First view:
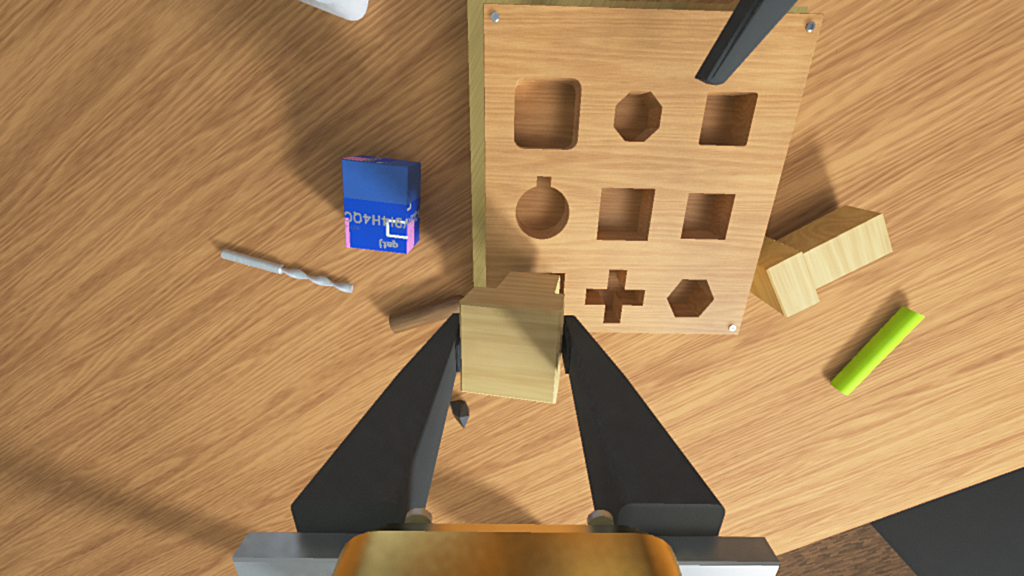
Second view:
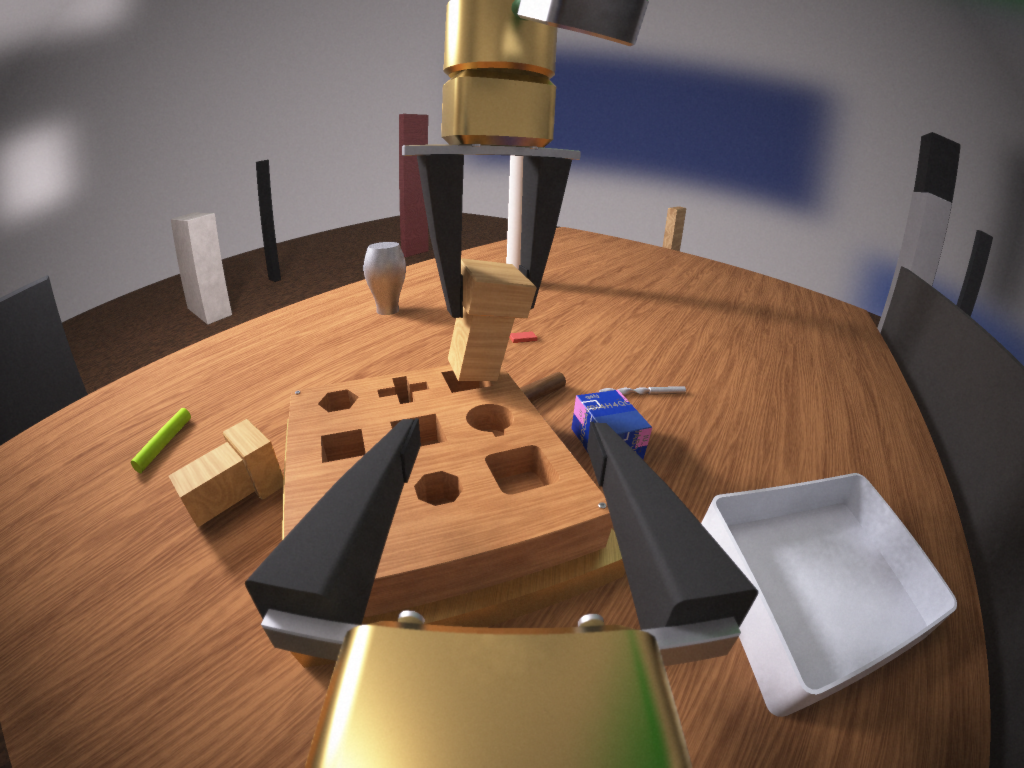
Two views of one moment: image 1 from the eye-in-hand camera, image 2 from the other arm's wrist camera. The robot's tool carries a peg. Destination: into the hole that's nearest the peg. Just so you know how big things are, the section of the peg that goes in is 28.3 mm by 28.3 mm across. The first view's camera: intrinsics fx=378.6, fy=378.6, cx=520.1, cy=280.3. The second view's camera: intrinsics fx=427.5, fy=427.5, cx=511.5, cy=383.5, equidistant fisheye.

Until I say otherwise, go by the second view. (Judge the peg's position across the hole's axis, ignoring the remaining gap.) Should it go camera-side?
No.
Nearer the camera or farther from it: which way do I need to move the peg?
Farther from it.
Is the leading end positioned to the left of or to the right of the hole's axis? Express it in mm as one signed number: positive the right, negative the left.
4.0
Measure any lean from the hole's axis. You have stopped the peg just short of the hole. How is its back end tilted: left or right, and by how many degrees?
Right, 12°
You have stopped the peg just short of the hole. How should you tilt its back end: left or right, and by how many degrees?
Left, 12°
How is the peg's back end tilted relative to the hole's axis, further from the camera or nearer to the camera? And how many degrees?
Nearer, 2°
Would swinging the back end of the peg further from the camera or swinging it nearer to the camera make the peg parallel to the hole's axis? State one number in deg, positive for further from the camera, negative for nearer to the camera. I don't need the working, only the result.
2
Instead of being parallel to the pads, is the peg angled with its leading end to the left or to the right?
Left
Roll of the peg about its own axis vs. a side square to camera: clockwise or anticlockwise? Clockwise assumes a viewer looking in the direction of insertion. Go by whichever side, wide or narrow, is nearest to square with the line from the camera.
Anticlockwise
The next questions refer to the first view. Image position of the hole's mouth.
[538, 295]
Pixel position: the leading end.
[534, 296]
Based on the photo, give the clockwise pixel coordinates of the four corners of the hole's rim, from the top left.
[514, 271], [565, 273], [562, 318], [513, 317]
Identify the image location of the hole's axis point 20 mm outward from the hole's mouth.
[540, 310]
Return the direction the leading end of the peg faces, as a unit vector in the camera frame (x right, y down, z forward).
[0.17, -0.27, 0.95]
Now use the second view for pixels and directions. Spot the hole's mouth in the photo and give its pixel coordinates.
[466, 378]
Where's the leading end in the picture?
[472, 369]
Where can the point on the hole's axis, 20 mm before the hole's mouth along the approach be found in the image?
[466, 353]
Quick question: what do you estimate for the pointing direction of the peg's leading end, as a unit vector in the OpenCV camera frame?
[-0.25, 0.82, 0.52]
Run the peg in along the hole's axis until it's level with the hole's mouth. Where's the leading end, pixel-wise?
[472, 380]
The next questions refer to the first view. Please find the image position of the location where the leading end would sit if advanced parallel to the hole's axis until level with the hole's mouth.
[533, 291]
